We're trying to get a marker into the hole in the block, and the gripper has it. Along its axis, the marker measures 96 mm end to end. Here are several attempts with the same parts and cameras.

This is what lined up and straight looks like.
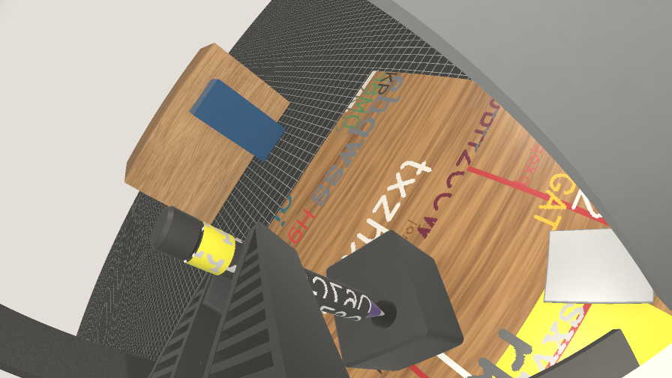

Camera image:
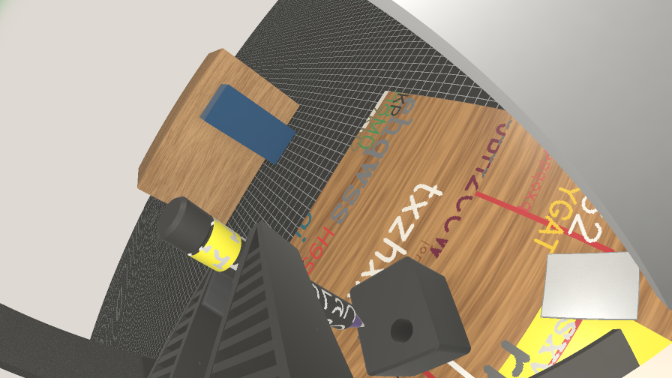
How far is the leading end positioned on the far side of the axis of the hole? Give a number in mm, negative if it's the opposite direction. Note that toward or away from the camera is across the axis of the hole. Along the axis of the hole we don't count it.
+1.7
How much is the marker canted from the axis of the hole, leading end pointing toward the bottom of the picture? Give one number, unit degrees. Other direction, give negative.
+7

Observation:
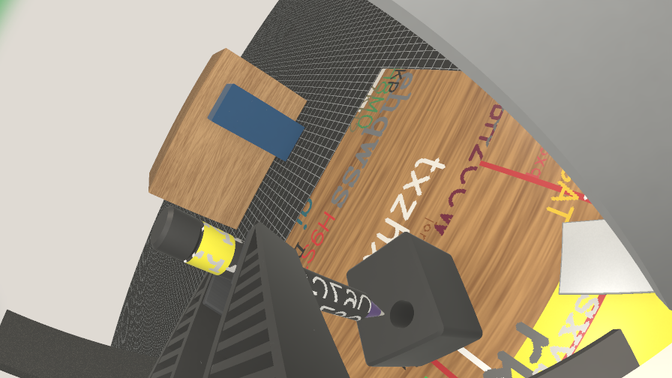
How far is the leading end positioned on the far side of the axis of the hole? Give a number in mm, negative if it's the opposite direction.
+2.4
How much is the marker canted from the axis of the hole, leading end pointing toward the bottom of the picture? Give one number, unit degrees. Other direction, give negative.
+3

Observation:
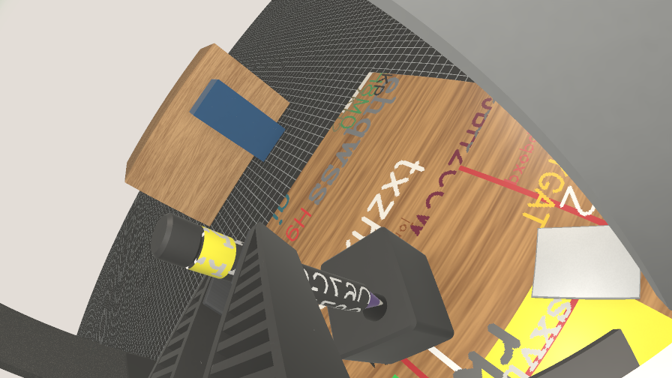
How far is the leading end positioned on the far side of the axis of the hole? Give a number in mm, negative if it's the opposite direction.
-4.0
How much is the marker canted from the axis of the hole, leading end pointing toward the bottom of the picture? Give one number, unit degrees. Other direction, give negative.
-3

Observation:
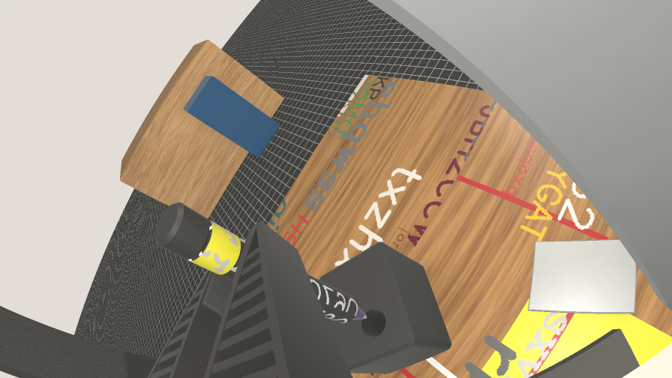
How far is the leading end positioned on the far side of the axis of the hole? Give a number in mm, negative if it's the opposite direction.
+0.8
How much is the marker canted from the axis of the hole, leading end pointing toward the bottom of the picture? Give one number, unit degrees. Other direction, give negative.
+4
